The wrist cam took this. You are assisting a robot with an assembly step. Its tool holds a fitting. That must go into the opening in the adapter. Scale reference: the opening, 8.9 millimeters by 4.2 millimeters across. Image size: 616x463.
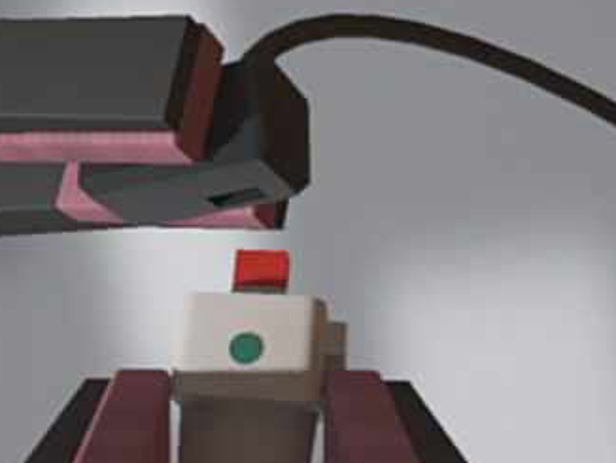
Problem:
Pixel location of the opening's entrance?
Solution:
(237, 197)
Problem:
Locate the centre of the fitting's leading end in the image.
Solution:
(263, 253)
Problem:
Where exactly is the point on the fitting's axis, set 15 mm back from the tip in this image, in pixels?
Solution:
(253, 352)
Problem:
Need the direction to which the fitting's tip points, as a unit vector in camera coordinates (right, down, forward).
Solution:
[0.10, -0.92, 0.39]
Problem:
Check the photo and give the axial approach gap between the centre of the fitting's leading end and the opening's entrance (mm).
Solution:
9.9
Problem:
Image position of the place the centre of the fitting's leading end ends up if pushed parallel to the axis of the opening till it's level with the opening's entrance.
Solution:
(263, 192)
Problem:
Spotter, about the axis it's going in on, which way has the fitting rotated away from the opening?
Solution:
Clockwise
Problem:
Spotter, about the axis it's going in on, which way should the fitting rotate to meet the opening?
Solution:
Counterclockwise
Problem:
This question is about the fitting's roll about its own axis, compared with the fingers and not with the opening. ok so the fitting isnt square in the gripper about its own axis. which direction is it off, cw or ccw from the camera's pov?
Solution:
ccw
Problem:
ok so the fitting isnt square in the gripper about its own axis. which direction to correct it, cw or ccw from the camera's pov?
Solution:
cw
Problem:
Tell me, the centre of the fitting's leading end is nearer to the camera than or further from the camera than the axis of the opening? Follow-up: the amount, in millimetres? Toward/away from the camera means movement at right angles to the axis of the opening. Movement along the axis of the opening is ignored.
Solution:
1.9 mm nearer
